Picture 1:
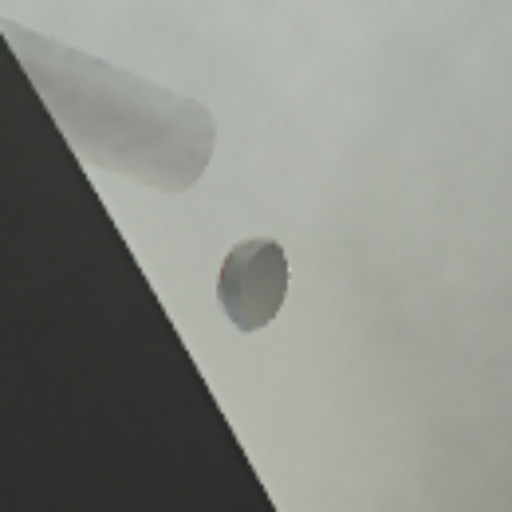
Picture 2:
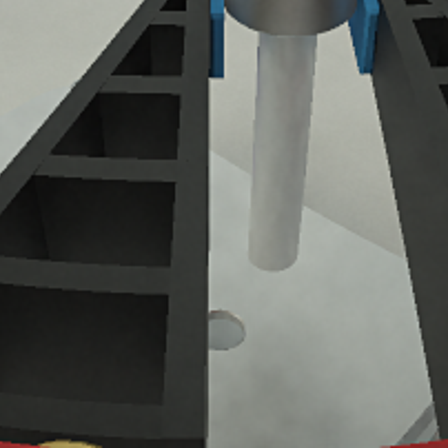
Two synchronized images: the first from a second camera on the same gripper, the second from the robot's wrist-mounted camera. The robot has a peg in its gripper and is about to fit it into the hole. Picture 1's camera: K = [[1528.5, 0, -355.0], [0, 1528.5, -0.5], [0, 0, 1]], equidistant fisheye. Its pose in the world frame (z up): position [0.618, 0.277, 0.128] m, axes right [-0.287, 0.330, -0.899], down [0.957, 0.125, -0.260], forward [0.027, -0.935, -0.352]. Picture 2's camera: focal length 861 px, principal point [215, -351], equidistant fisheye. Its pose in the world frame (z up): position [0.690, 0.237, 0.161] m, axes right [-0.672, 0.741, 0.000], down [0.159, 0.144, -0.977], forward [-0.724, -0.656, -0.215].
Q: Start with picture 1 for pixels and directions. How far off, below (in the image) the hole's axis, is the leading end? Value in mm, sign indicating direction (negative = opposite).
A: -9.2

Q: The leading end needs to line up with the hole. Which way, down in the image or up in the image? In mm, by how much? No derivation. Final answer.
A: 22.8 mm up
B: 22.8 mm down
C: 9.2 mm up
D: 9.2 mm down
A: D

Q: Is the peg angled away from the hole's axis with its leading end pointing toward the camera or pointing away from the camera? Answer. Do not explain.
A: Toward

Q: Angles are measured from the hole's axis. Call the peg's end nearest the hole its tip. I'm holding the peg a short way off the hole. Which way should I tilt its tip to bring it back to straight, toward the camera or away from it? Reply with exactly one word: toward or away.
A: away

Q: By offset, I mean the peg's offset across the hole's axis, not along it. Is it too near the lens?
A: Yes

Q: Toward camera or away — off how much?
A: 3.1 mm toward the camera.

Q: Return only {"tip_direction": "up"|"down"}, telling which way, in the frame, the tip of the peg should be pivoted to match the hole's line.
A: {"tip_direction": "up"}

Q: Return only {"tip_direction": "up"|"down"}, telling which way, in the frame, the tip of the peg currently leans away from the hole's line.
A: {"tip_direction": "down"}

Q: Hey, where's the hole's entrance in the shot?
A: [252, 282]

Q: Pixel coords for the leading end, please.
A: [181, 147]

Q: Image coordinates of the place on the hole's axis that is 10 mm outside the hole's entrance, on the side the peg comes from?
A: [169, 264]

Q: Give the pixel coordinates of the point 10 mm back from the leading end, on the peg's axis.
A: [86, 108]

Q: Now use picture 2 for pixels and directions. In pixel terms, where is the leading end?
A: [272, 254]

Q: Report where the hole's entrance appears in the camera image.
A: [219, 330]

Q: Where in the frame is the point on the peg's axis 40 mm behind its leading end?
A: [286, 53]

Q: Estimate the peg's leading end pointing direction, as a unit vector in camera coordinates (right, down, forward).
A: [-0.01, 0.99, 0.13]

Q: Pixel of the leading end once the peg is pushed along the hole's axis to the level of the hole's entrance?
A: [269, 304]

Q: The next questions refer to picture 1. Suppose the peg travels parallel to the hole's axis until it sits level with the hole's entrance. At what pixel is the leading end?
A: [304, 183]
